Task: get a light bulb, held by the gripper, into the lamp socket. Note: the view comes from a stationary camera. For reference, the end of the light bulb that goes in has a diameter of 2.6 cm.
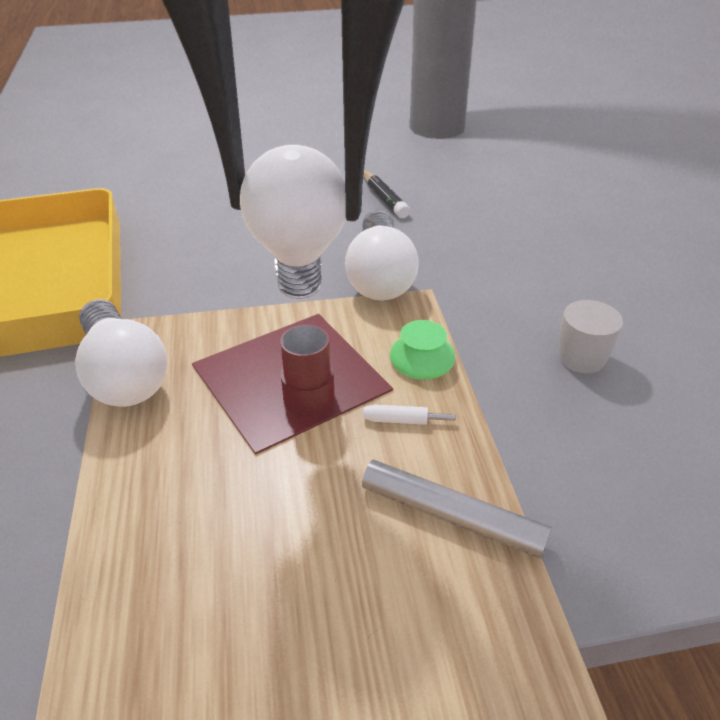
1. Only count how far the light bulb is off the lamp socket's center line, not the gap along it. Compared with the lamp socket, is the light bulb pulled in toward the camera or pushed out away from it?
Pushed out
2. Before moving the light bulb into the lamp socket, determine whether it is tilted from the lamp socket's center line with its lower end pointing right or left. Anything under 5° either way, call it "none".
none
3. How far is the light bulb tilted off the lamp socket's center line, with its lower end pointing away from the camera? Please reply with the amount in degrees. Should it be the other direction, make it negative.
+9
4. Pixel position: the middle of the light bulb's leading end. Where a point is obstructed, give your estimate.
[299, 284]
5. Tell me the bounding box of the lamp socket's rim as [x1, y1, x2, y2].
[282, 325, 326, 354]
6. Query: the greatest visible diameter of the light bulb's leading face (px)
41 px
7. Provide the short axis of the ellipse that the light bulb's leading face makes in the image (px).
28 px
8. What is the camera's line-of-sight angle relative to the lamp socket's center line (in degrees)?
50°
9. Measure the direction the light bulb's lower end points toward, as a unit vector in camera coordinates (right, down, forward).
[-0.02, 0.64, 0.77]
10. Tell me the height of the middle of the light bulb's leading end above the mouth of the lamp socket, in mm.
37 mm
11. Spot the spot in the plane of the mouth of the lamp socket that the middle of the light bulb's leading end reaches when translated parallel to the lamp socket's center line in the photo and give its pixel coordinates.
[303, 333]
